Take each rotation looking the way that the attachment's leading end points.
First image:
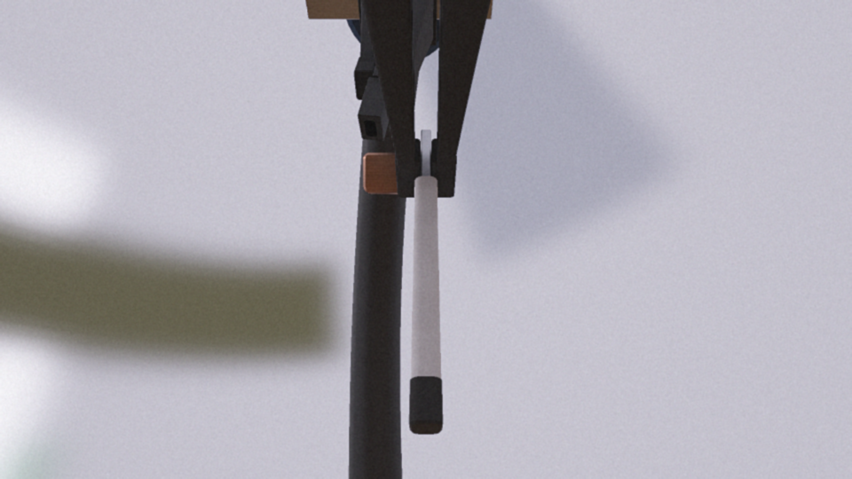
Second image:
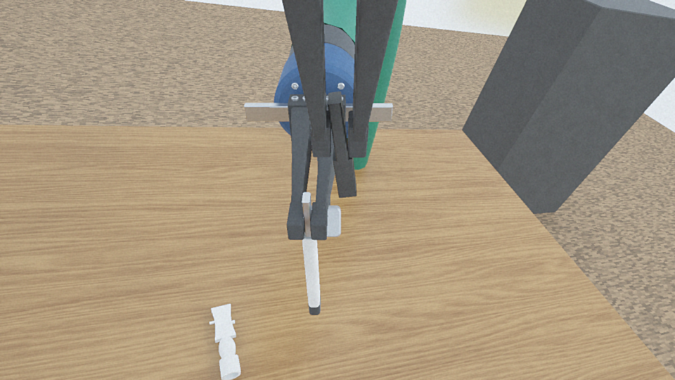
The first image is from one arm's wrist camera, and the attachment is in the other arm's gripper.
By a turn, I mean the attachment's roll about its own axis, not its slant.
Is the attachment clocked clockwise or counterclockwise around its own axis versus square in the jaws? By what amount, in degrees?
0 degrees
